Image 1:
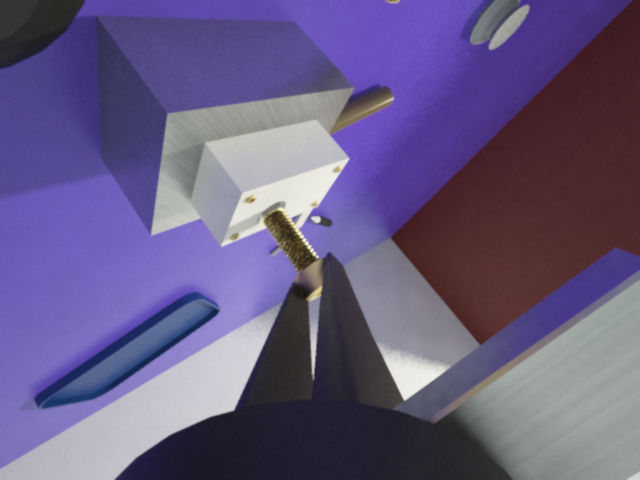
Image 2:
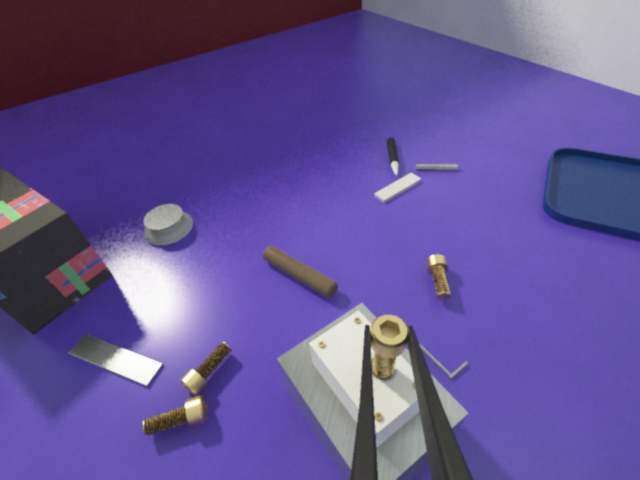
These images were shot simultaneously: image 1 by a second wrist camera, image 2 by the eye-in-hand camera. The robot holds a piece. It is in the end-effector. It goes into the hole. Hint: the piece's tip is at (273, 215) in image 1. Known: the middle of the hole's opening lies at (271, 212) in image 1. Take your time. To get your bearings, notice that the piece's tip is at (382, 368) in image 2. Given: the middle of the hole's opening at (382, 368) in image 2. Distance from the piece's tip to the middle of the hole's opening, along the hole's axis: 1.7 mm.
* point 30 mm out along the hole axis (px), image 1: (310, 263)
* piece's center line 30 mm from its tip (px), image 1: (310, 267)
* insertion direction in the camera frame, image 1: [-0.60, -0.77, 0.23]
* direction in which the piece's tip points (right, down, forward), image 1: [-0.57, -0.79, 0.22]
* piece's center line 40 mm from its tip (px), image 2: (389, 331)
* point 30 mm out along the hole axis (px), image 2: (385, 341)
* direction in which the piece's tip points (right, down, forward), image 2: [0.04, 0.70, 0.72]
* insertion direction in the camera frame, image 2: [0.07, 0.70, 0.71]
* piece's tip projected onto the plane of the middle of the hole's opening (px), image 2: (382, 369)
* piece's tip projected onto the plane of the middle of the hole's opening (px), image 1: (270, 212)

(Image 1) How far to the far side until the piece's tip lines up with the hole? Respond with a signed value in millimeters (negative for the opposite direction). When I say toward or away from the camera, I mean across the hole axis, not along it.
0.9

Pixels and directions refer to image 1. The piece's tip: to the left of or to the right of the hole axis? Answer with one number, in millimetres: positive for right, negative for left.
-0.2

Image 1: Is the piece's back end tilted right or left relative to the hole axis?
left

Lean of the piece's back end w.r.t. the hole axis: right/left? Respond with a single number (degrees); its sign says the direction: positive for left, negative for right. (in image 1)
2
